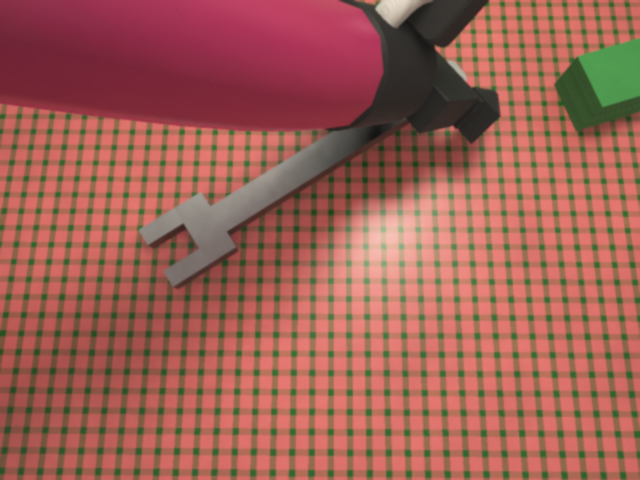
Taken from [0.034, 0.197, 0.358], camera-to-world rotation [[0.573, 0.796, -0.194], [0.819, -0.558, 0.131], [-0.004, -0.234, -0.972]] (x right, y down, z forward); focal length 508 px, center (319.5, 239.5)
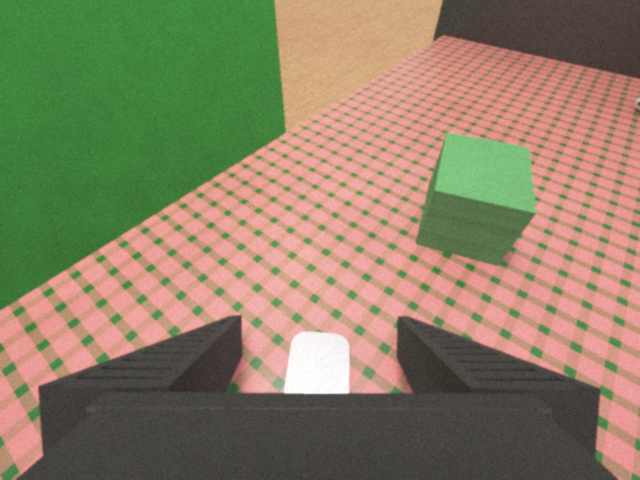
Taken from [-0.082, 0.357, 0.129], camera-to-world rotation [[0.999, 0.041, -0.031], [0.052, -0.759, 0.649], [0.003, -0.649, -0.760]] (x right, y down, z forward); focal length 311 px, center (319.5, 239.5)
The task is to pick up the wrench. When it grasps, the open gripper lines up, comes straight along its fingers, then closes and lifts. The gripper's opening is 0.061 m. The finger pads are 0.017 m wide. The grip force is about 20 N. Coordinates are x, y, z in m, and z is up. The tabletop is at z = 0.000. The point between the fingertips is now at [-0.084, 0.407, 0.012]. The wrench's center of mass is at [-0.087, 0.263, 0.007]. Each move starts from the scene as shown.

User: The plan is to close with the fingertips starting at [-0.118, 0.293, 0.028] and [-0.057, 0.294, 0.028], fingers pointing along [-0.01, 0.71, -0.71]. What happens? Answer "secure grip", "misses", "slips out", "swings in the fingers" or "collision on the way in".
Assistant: misses

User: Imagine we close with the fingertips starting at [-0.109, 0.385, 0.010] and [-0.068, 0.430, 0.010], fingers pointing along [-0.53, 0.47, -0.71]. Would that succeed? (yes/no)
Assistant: no

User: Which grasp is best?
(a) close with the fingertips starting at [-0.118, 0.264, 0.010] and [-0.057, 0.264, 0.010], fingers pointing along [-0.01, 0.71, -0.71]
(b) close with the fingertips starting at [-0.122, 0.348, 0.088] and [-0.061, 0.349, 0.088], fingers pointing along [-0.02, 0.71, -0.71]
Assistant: (a)

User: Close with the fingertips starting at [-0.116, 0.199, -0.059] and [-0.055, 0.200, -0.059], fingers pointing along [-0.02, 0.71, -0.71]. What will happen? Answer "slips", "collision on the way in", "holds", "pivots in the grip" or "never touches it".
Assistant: collision on the way in

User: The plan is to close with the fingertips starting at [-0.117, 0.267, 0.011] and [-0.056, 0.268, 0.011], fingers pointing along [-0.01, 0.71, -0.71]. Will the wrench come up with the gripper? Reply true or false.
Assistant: true

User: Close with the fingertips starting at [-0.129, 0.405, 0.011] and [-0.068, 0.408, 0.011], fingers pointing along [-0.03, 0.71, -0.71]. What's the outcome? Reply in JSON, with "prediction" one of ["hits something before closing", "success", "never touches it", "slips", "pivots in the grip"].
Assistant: {"prediction": "pivots in the grip"}

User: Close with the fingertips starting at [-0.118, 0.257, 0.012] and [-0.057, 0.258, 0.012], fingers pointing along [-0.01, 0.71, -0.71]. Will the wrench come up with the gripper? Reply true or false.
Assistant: true

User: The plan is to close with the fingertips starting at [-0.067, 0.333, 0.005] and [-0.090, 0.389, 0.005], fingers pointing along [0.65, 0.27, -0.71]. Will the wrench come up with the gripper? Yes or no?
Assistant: No

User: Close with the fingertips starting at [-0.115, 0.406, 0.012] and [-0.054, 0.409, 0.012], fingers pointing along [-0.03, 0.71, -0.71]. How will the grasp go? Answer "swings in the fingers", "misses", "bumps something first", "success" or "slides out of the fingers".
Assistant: swings in the fingers

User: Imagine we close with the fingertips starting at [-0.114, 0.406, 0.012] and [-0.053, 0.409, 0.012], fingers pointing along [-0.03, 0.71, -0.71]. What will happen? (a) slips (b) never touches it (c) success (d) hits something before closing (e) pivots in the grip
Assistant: e
